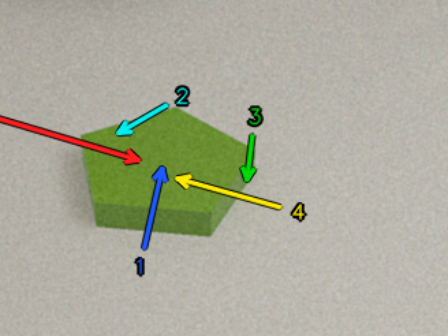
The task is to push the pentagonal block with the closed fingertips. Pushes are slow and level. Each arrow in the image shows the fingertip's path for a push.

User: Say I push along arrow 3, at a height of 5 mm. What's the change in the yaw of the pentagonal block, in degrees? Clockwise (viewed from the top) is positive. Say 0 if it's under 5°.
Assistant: 24
